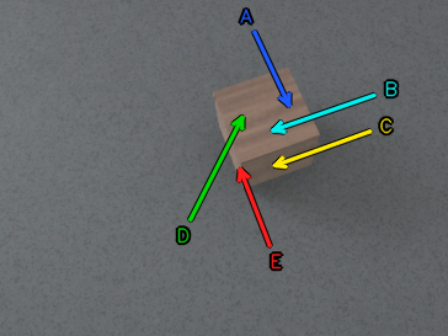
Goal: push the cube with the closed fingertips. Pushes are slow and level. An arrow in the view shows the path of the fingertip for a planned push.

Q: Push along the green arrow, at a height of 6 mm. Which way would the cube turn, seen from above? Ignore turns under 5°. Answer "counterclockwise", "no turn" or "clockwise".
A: clockwise
